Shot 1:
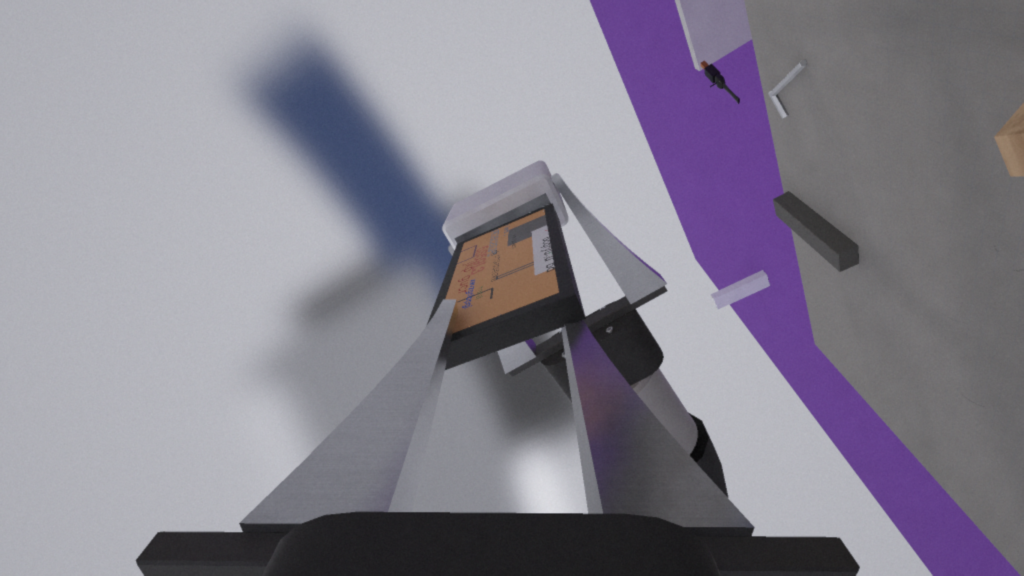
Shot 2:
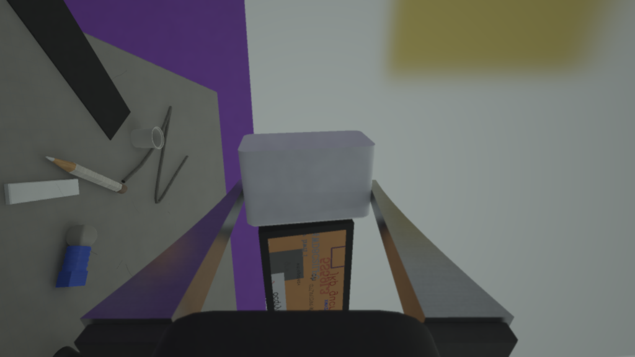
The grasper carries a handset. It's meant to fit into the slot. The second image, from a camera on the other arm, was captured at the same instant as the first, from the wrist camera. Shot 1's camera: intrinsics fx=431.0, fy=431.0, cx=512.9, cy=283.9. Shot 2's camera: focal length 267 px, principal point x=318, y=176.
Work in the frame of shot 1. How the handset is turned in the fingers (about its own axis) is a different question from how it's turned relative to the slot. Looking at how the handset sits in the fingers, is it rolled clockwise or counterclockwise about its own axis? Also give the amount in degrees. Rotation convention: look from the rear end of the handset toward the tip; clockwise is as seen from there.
counterclockwise, 24 deg

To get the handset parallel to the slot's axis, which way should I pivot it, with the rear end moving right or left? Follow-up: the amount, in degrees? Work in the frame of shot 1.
0 deg

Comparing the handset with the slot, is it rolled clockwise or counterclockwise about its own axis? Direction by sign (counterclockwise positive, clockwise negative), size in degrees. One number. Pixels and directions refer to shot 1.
-3

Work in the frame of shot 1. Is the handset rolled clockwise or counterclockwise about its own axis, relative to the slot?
clockwise

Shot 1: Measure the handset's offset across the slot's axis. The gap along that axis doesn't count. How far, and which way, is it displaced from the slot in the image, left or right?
2.8 mm right

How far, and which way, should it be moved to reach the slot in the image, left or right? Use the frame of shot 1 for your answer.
2.8 mm left

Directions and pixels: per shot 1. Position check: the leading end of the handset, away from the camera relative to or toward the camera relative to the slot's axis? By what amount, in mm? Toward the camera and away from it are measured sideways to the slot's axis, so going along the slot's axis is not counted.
away, 1.1 mm

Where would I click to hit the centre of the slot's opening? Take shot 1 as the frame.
x=503, y=224

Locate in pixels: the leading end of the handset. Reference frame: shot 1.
x=507, y=231

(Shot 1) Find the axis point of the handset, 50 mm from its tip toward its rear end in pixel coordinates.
x=504, y=266

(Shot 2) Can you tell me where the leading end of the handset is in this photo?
x=306, y=222

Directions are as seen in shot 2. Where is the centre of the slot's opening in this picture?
x=308, y=208

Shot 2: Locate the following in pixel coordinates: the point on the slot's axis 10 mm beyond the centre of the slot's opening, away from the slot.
x=308, y=221

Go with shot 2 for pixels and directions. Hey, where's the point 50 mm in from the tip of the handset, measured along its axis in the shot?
x=307, y=282

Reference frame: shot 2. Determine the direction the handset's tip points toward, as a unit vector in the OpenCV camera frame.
[0.00, -0.92, -0.40]

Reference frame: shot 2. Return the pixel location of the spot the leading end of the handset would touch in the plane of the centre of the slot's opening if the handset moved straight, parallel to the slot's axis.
x=306, y=210

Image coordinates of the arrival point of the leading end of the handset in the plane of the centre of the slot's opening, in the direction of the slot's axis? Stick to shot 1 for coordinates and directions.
x=507, y=226
